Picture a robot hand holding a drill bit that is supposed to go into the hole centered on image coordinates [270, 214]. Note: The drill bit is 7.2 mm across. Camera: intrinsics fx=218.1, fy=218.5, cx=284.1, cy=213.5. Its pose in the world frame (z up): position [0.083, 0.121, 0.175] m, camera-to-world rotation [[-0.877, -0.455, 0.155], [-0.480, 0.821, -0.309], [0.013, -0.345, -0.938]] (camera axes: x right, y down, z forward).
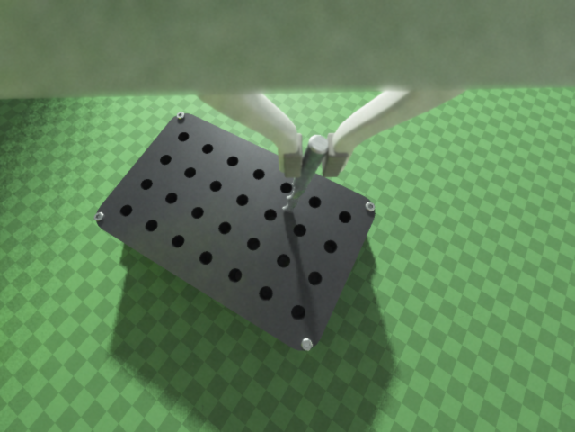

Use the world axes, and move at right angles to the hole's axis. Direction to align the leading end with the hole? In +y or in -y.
+y

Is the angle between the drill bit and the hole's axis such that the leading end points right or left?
Left

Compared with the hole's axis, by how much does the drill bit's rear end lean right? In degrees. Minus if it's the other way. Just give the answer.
+9

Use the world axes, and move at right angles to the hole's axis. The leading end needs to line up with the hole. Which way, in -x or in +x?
+x

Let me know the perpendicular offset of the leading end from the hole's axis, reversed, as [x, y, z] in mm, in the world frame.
[8.2, 8.0, -0.6]

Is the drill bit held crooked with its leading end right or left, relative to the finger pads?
Left

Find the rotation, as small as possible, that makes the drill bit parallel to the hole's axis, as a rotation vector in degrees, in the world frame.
[-5, 8, -1]

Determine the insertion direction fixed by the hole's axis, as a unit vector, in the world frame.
[0.00, -0.07, -1.00]
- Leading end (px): [287, 209]
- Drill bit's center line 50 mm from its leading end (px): [305, 173]
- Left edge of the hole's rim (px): [264, 215]
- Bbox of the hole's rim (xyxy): [264, 208, 276, 221]
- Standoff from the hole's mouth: 0.08 cm
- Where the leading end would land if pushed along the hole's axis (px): [287, 210]
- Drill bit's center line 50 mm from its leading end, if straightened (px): [286, 173]
